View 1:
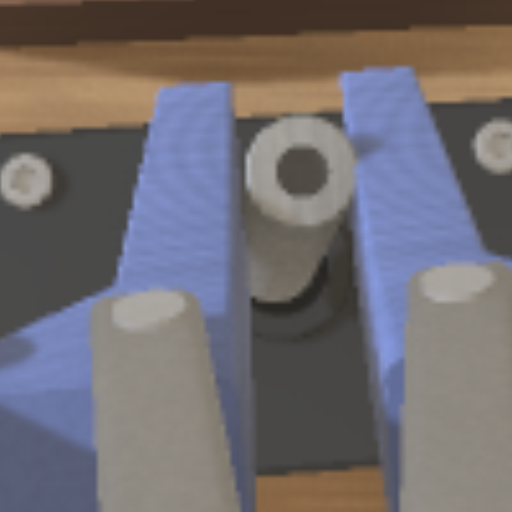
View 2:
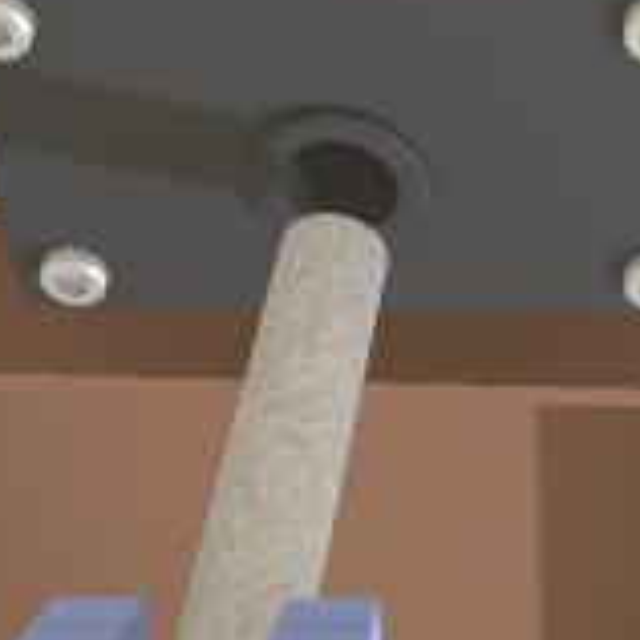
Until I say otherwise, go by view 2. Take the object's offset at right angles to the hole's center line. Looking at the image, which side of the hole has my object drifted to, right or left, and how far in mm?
Right, 0.6 mm
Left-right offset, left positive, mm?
-0.6 mm
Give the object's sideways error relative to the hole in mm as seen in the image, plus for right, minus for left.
+0.6 mm
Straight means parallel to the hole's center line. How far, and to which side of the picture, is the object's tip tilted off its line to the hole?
3° to the right
